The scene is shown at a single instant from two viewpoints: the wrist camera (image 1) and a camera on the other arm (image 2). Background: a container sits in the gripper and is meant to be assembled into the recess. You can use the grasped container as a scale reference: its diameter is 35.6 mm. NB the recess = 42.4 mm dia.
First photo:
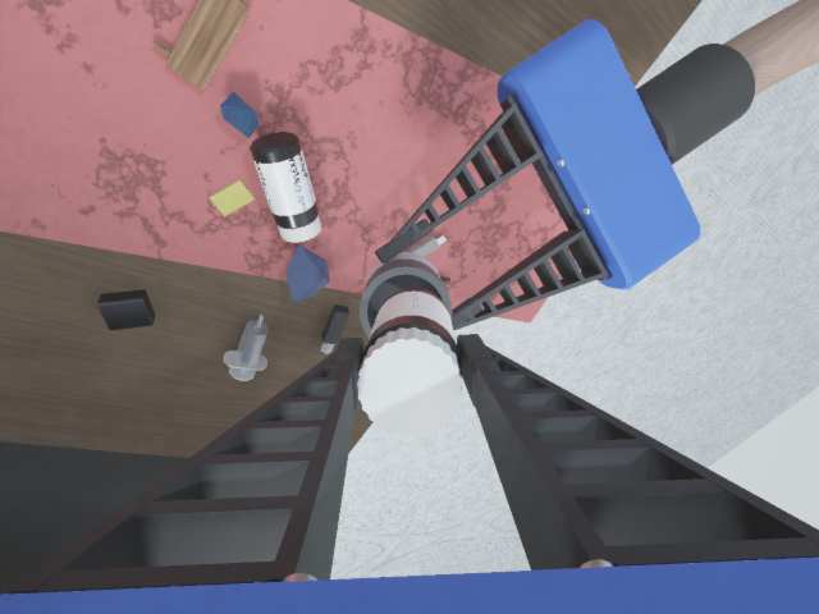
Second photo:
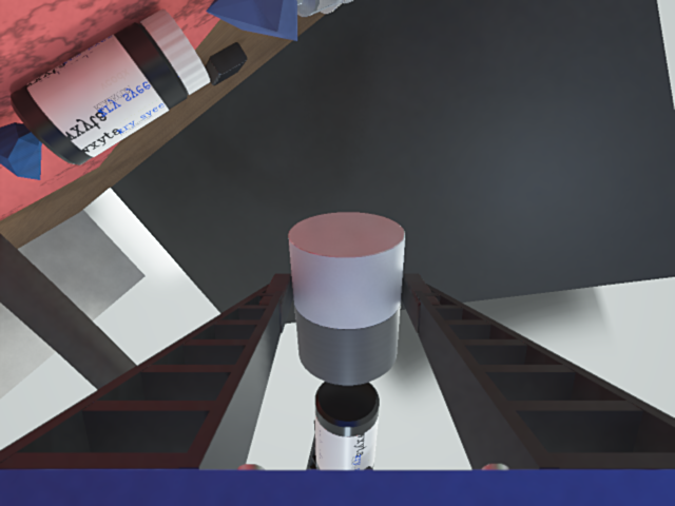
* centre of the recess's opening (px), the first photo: [405, 312]
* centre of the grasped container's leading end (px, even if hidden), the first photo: [413, 323]
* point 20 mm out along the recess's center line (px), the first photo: [406, 322]
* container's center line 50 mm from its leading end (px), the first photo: [411, 360]
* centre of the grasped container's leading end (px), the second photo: [347, 396]
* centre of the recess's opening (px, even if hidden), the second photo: [347, 348]
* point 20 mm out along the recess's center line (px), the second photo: [347, 377]
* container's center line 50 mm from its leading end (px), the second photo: [345, 453]
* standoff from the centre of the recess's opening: 30 mm
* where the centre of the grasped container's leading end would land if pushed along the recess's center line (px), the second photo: [346, 353]
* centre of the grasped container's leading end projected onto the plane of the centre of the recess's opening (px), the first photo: [411, 308]
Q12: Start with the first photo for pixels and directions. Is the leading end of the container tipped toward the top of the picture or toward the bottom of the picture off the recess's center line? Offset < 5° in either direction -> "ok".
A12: ok
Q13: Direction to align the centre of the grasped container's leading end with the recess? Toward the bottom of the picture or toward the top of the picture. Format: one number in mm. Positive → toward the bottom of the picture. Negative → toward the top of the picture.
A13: 3
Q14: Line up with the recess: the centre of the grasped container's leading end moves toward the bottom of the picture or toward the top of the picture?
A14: down
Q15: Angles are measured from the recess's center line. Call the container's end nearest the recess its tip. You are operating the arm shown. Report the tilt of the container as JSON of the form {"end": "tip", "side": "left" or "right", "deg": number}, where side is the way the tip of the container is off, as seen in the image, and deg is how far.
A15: {"end": "tip", "side": "right", "deg": 3}
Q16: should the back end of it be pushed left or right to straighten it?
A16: right
